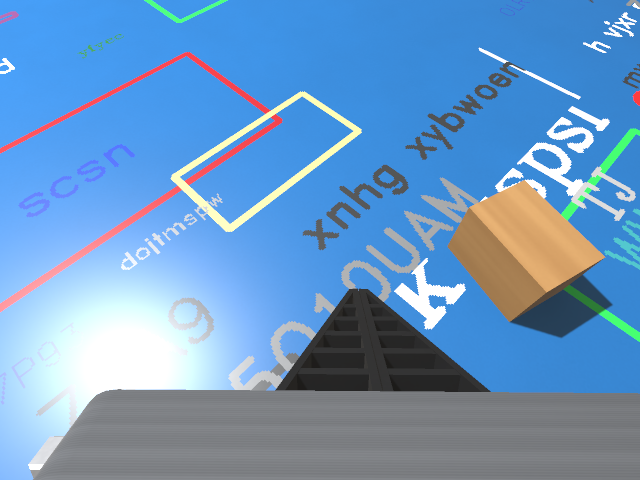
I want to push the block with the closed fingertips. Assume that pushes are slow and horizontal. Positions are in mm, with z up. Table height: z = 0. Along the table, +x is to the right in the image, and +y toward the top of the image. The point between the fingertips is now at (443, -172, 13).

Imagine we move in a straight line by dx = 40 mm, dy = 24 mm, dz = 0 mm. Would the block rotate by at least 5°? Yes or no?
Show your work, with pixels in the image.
The push goes from (357, 308) to (484, 234).
In the image, it goes mostly right.
The center of mass is at (516, 251). Projected to the push's height, it's at (519, 247).
The push's line passes above the center of mass.
Pushing right, above the center of mass, turns it clockwise.
Answer: Yes
